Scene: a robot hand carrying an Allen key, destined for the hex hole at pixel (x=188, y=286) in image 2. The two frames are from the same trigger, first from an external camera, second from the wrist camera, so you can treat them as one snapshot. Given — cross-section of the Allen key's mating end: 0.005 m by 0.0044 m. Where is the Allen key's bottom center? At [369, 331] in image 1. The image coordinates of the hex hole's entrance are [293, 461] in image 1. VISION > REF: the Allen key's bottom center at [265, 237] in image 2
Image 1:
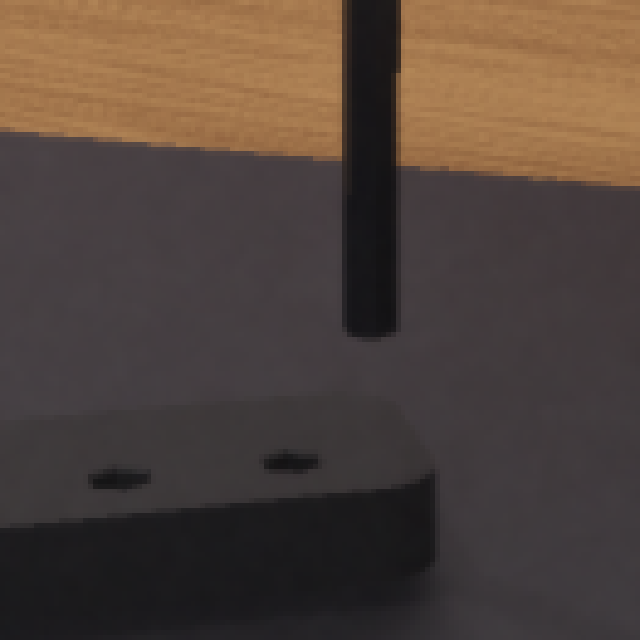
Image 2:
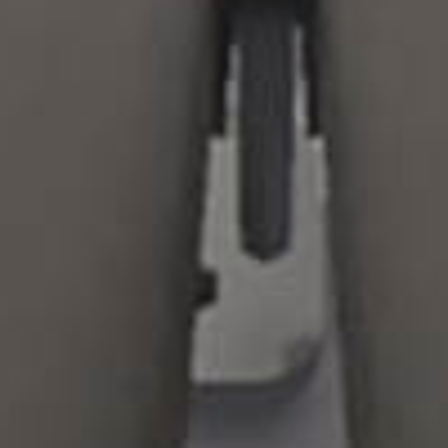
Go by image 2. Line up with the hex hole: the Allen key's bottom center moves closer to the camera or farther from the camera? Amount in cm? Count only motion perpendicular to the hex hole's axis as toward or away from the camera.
0.06 cm farther
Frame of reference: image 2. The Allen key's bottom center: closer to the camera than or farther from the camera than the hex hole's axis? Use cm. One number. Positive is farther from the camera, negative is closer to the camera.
-0.06
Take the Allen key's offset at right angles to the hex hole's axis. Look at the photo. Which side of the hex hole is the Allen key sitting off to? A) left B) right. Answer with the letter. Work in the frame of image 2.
B
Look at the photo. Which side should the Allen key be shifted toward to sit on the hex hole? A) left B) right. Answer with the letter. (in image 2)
A
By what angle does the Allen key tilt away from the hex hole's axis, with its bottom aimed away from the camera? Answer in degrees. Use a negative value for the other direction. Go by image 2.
3
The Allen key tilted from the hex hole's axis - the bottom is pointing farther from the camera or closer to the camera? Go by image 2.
Farther
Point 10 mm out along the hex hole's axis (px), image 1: [291, 345]
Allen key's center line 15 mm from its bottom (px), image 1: [370, 160]
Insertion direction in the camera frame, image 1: [0.01, 1.00, 0.07]
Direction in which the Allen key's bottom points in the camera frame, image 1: [-0.01, 0.99, 0.13]
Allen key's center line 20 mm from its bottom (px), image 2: [265, 140]
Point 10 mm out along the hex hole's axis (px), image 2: [185, 238]
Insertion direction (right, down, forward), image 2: [0.00, 0.52, 0.85]
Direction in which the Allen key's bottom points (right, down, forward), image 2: [0.00, 0.47, 0.88]
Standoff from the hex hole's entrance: 1.07 cm
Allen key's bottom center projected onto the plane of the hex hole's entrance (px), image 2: [265, 289]
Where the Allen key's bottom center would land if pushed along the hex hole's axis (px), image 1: [371, 454]
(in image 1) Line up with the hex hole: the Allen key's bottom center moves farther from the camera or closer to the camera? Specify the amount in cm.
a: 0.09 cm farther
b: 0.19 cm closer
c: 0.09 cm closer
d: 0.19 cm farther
c
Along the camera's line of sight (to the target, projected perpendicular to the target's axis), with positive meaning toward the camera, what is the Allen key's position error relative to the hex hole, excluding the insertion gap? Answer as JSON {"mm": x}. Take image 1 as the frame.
{"mm": -0.9}
